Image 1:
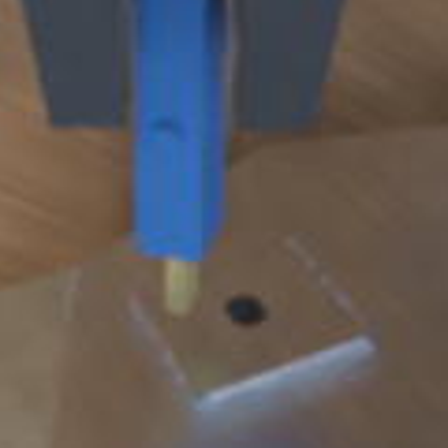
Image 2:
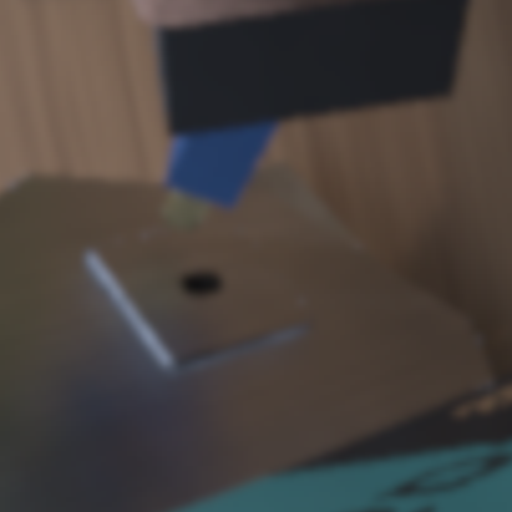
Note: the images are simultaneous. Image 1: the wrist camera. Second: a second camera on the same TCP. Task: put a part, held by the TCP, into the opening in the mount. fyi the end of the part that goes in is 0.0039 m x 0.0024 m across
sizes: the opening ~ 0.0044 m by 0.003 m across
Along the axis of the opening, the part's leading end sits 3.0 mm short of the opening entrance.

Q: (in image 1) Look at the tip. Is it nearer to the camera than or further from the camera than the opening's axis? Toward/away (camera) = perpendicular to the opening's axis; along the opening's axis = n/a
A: Nearer

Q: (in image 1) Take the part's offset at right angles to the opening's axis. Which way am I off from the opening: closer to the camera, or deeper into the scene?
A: Closer to the camera.

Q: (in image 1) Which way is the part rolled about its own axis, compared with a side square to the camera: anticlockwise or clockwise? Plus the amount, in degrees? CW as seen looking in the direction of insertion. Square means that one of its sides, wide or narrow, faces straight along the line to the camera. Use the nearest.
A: Can't tell exactly from this view: somewhere between 42 deg clockwise and 11 deg clockwise. A closer look or another angle would help.

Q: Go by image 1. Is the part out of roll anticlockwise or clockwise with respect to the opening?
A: Clockwise

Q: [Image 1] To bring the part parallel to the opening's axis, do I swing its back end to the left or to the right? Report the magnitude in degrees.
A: 9 deg left

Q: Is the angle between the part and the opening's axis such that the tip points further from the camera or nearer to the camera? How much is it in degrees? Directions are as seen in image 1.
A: 2 deg nearer

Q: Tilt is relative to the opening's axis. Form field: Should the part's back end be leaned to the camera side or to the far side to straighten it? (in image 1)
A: The back end should be leaned 2° to the camera side.
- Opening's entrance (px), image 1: (246, 310)
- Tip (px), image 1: (180, 303)
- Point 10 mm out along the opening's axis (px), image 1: (231, 214)
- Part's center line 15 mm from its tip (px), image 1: (181, 145)
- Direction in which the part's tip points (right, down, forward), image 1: [0.01, 0.88, 0.47]
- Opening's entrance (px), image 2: (202, 283)
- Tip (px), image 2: (179, 221)
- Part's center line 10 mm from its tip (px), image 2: (213, 154)
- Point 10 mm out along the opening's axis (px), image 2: (229, 206)
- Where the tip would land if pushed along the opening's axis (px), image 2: (171, 244)
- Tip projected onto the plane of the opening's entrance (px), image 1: (185, 332)

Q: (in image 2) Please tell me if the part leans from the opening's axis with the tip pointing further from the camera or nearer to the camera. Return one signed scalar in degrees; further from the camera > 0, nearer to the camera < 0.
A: 6
